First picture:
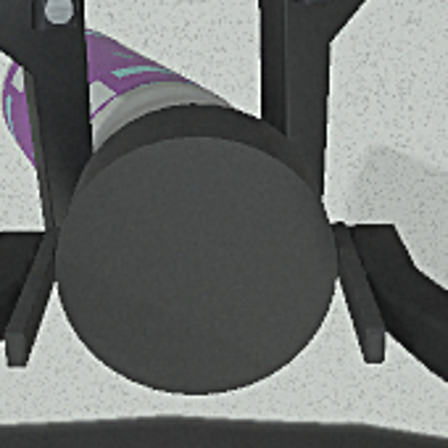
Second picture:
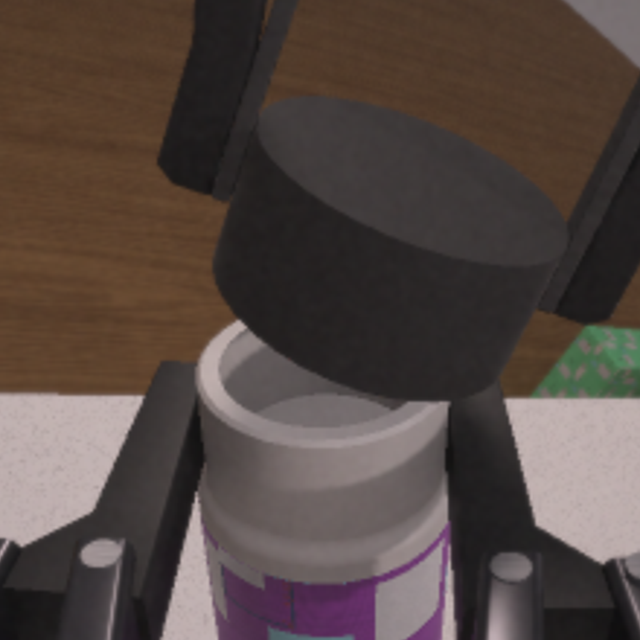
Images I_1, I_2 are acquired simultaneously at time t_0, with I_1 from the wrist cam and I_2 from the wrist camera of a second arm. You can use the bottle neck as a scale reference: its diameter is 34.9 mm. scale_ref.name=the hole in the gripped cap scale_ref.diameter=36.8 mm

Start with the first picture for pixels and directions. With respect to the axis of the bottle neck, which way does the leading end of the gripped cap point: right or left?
right
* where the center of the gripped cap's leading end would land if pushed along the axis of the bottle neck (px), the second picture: (361, 376)
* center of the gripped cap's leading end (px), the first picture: (196, 224)
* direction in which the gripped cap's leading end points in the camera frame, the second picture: [-0.34, 0.79, 0.51]
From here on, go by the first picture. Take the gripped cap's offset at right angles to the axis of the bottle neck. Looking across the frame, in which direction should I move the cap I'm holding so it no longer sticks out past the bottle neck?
To the right.
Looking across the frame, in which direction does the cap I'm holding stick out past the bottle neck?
To the left.
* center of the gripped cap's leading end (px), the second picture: (362, 302)
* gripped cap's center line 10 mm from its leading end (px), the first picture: (196, 248)
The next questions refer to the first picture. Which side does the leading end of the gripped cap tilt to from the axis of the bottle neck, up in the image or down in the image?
up
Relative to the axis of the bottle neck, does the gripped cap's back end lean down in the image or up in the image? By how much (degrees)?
2 degrees down
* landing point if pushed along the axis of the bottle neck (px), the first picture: (174, 204)
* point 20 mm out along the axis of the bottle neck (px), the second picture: (320, 231)
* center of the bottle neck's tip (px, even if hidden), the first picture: (205, 215)
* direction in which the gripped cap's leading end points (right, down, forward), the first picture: [0.09, -0.17, 0.98]
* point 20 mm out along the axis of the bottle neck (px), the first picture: (248, 254)
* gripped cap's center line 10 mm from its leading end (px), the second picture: (389, 236)
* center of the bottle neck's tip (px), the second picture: (323, 362)
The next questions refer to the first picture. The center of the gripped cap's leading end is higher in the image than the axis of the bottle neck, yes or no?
yes
